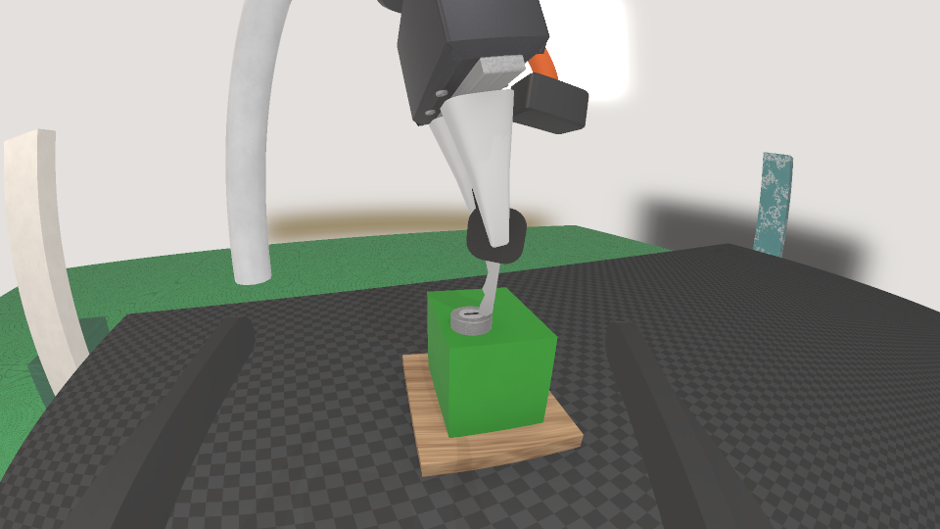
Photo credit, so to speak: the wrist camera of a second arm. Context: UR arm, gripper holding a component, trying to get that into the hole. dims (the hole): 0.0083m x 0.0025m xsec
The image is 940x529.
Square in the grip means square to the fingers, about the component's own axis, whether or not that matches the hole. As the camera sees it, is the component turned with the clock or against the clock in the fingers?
with
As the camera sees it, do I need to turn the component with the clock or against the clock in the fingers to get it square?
against
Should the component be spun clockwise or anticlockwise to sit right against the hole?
anticlockwise
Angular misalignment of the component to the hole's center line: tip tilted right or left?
left
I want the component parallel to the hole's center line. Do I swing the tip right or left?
right
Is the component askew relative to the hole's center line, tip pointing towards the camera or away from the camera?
away
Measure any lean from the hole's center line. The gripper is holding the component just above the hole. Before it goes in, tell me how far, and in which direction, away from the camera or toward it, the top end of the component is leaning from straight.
13 degrees, toward the camera
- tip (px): (484, 314)
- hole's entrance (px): (471, 313)
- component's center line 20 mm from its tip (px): (489, 283)
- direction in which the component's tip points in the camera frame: [-0.09, 0.88, 0.47]
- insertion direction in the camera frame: [-0.03, 0.96, 0.26]
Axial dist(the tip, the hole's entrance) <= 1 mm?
yes
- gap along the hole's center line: 0.5 mm
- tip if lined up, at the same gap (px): (471, 312)
